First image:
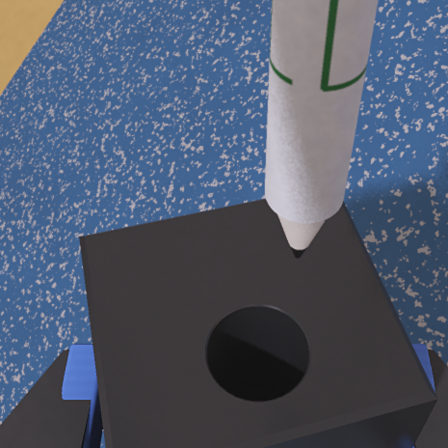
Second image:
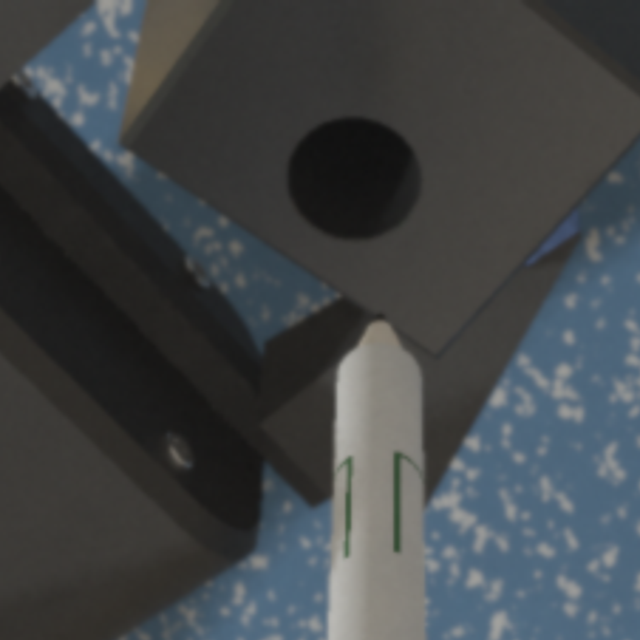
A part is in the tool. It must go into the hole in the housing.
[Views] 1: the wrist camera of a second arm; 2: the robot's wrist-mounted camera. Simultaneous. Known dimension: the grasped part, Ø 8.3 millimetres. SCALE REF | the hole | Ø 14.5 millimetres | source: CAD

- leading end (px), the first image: (297, 255)
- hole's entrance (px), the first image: (258, 350)
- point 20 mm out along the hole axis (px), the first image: (261, 270)
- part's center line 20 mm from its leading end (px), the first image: (310, 132)
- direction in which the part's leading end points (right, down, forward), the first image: [-0.01, 0.68, 0.74]
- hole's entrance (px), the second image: (354, 181)
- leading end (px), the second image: (380, 316)
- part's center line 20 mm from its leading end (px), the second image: (379, 430)
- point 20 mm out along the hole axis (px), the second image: (351, 278)
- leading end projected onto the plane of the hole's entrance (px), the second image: (381, 206)
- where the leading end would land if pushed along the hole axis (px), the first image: (287, 346)
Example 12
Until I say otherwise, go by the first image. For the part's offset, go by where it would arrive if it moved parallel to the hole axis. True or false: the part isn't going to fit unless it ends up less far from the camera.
True
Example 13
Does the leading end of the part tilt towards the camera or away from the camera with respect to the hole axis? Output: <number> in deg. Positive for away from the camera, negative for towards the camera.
0
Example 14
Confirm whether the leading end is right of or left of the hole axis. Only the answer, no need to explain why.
right
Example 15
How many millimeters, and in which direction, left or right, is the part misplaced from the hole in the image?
4.1 mm, right
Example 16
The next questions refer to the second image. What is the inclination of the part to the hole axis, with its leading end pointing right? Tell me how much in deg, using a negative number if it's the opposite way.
0
